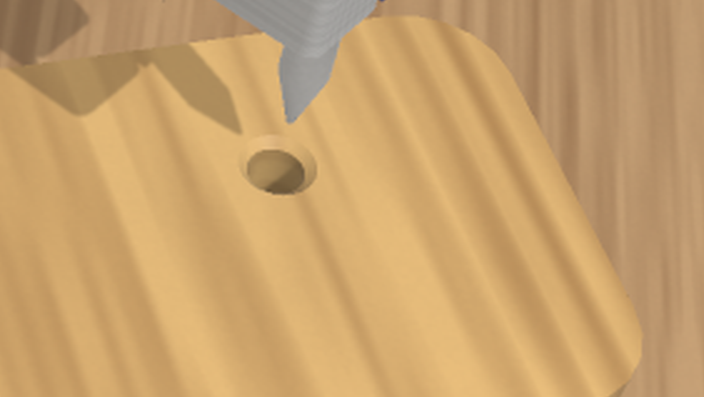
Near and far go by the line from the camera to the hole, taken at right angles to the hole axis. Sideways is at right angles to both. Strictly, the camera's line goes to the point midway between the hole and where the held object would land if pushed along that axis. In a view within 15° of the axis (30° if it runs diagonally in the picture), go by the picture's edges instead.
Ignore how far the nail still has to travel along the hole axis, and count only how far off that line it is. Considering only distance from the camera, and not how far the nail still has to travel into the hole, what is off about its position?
It is too close to the camera
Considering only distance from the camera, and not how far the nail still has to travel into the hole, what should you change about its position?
Move it farther from the camera
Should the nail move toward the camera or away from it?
away
